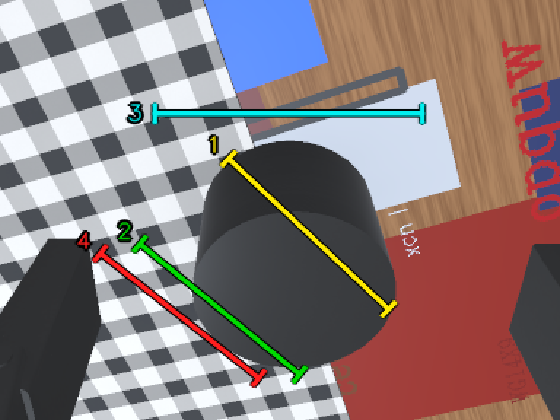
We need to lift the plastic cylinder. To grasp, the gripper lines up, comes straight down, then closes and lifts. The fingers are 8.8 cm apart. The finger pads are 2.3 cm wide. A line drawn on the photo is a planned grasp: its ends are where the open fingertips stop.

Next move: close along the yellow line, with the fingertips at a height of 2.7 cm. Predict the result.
It's held firmly, and lifts cleanly.
